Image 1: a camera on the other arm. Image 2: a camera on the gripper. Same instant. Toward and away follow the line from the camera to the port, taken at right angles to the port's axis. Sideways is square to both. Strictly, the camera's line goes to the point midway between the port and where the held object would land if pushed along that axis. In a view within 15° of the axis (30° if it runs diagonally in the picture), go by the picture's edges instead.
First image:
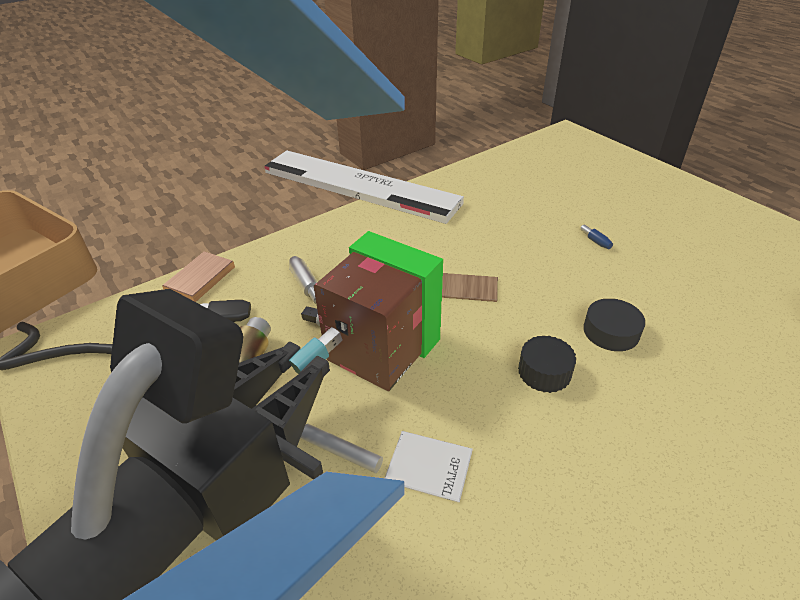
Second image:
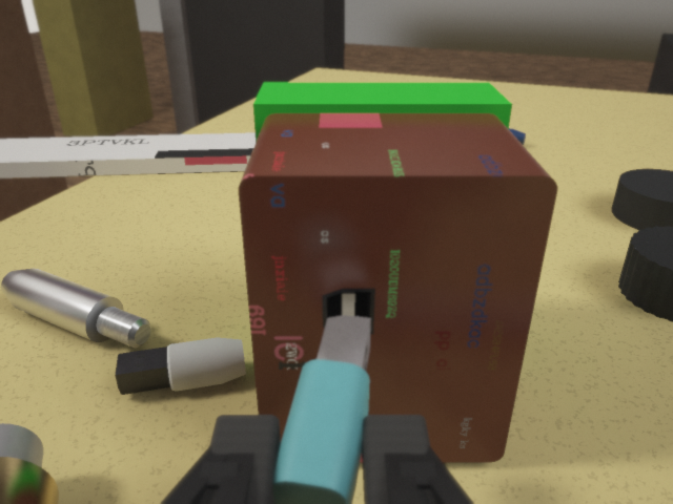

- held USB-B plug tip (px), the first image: (337, 333)
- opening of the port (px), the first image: (341, 327)
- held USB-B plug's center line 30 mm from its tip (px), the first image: (298, 367)
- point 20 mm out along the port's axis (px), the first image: (319, 348)
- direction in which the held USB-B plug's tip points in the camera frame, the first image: [0.68, -0.62, 0.39]
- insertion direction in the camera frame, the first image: [0.55, -0.57, 0.61]
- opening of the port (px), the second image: (348, 311)
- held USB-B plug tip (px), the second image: (349, 330)
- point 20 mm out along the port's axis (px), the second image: (350, 390)
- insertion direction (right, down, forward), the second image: [0.00, -0.48, 0.88]
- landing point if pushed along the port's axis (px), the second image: (348, 315)
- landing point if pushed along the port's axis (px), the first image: (341, 328)

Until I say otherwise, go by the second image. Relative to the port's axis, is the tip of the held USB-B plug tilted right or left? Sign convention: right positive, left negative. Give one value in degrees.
11

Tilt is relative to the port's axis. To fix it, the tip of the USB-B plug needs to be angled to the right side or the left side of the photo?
It needs to be angled to the left side.

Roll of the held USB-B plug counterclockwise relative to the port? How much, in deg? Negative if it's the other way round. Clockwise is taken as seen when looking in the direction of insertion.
0

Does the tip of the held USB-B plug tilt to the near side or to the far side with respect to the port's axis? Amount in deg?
near side, 11 degrees

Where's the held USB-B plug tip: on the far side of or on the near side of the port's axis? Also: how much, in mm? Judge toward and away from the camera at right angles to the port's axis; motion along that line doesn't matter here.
far side, 1 mm

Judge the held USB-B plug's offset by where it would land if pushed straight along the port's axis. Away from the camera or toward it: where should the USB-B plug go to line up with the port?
Toward it
